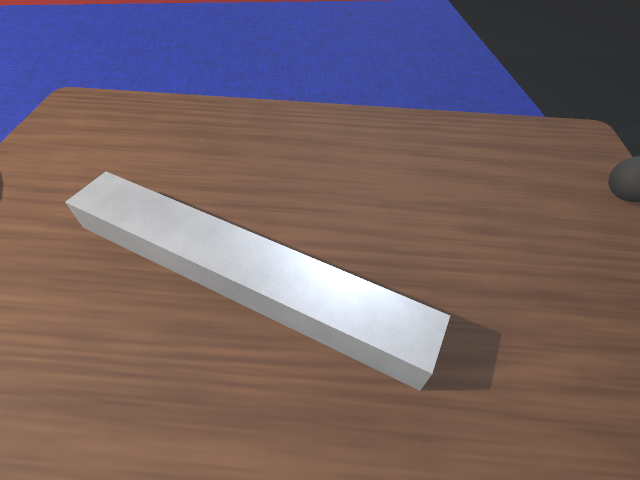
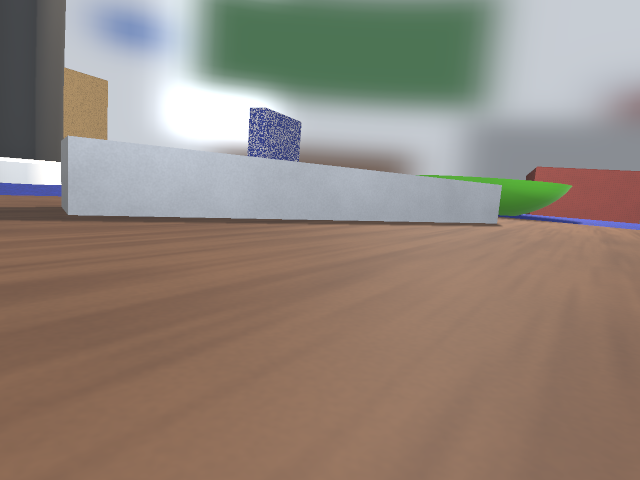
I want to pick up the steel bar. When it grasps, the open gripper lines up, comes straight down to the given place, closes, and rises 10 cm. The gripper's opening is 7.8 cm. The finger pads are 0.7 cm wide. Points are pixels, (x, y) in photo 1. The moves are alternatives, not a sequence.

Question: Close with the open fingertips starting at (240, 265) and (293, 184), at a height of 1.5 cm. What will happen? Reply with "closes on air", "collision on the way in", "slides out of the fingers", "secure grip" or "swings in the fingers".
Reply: collision on the way in

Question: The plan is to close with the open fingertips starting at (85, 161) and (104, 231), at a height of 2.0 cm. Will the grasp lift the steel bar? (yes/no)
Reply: no

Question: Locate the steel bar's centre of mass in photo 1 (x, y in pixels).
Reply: (240, 265)
